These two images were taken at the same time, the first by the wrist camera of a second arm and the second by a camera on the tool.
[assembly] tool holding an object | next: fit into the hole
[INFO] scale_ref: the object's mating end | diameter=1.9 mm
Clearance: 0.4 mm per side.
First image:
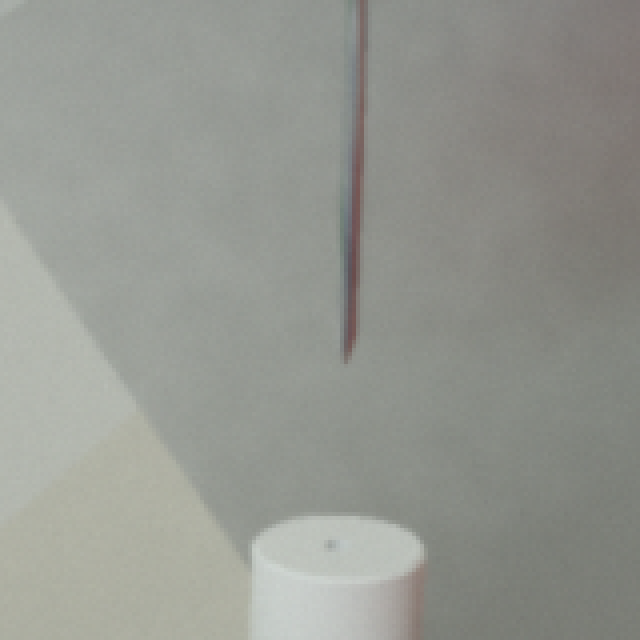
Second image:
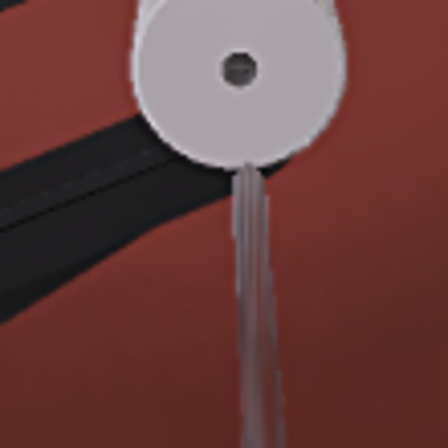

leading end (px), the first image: (345, 365)
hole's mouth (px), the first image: (339, 545)
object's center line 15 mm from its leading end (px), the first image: (351, 197)
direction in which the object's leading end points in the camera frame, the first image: [-0.02, 0.98, 0.18]
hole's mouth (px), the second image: (239, 69)
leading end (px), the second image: (247, 163)
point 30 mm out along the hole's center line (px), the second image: (251, 267)
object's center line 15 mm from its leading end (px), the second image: (254, 282)
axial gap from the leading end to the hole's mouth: 16.9 mm
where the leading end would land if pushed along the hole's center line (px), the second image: (241, 67)
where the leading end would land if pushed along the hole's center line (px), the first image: (338, 544)
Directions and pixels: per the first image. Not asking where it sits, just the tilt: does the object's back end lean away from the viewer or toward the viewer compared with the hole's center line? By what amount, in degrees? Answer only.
0.2 deg toward
